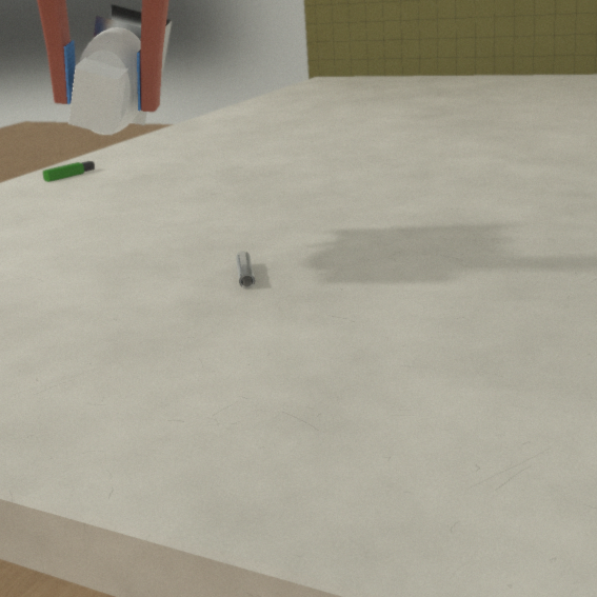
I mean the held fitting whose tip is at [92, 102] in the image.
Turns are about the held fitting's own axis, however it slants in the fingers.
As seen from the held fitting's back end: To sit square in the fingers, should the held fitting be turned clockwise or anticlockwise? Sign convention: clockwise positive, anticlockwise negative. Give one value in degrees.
10
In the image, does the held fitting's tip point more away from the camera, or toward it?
Toward
